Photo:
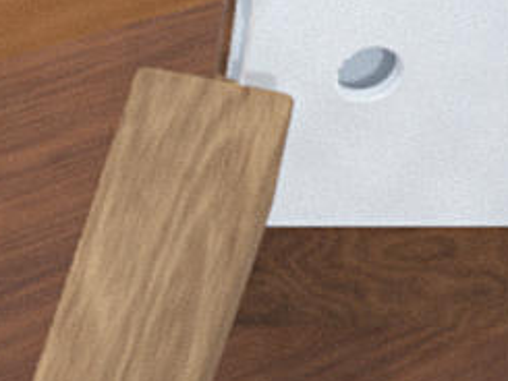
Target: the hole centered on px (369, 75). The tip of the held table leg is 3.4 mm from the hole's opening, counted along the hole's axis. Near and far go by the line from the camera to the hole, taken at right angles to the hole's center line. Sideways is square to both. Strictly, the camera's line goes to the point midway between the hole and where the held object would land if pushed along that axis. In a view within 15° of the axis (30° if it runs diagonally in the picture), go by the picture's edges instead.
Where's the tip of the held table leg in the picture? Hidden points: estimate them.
x=222, y=97
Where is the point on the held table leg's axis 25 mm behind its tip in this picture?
x=192, y=185
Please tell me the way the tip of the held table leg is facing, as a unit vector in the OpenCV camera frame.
[0.31, -0.66, 0.69]
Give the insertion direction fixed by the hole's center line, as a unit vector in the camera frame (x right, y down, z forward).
[0.00, -0.68, 0.73]
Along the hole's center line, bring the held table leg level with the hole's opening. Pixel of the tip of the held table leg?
x=219, y=86
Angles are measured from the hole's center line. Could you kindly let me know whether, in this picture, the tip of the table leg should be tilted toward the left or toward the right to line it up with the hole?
The tip should be tilted toward the left.
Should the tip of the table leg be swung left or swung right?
It should be swung left.
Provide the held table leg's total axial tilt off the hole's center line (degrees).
18.0°
